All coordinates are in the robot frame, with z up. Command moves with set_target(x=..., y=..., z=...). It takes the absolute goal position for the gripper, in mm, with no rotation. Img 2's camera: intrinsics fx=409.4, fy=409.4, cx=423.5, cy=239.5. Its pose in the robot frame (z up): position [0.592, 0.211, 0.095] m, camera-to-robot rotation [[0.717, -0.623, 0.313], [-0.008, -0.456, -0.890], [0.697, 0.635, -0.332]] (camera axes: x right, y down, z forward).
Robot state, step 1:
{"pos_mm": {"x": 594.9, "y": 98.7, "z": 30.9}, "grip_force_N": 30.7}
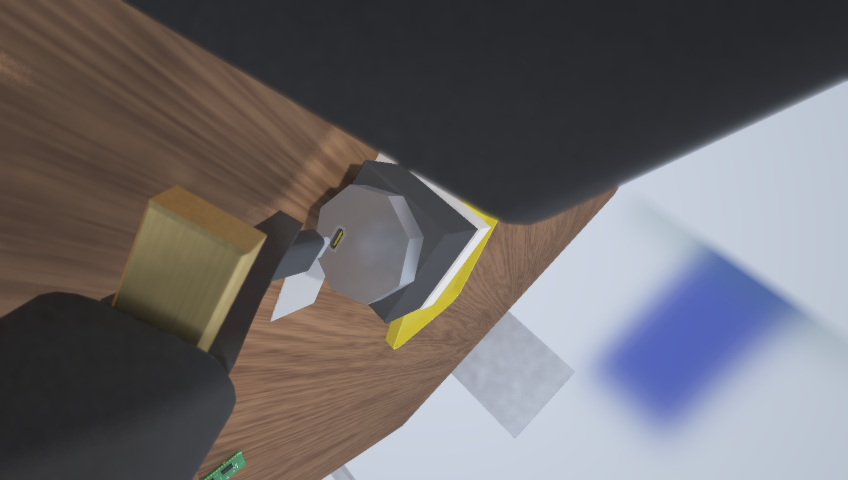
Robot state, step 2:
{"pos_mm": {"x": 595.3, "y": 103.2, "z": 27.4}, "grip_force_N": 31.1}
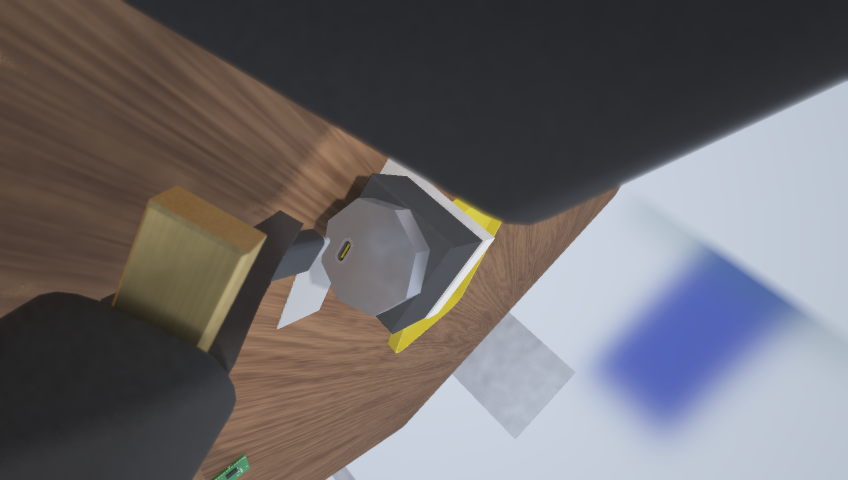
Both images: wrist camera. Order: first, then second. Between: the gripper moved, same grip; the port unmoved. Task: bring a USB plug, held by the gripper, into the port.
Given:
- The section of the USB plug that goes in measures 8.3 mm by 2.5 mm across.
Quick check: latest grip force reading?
31.1 N
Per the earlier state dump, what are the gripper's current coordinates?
{"x": 595.3, "y": 103.2, "z": 27.4}
